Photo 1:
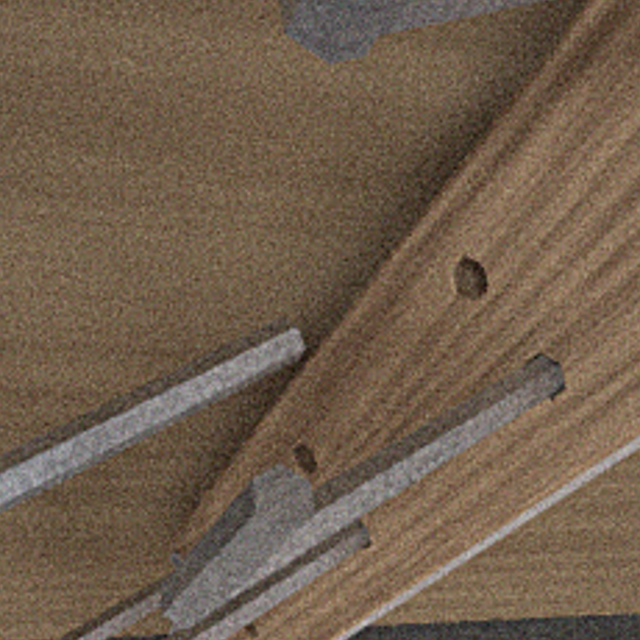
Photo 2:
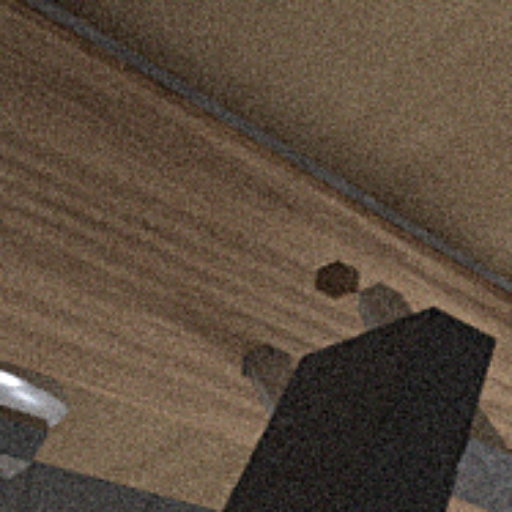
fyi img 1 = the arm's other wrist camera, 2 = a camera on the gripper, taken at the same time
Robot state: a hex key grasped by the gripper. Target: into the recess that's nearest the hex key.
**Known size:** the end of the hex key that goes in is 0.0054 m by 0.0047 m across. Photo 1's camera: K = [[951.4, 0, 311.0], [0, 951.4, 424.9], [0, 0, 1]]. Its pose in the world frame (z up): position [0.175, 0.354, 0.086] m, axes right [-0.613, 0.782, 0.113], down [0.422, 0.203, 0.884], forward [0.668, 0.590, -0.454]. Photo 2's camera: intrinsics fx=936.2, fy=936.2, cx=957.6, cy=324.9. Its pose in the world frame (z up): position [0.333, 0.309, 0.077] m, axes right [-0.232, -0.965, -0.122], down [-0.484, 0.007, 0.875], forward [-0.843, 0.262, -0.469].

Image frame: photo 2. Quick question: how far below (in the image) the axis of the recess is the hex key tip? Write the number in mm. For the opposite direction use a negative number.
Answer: -5.8
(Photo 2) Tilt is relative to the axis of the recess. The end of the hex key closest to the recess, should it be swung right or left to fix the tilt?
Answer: It should be swung left.
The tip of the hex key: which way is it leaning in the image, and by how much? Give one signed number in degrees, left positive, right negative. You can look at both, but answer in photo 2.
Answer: -5.6°
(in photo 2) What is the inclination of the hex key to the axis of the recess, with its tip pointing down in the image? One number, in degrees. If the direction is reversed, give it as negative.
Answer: 8.8
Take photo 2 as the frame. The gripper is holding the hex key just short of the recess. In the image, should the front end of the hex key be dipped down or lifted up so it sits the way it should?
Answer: up
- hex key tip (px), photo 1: x=293, y=336
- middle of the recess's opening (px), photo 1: x=468, y=279
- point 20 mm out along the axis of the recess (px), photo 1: x=363, y=328
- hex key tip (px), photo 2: x=378, y=301
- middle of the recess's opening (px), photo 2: x=337, y=279
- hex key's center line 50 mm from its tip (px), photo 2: x=450, y=420
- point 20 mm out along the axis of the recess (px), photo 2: x=374, y=325
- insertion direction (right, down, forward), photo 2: [-0.69, -0.35, 0.64]
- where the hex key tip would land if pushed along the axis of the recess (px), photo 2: x=329, y=244
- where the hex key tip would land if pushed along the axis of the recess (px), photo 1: x=433, y=273
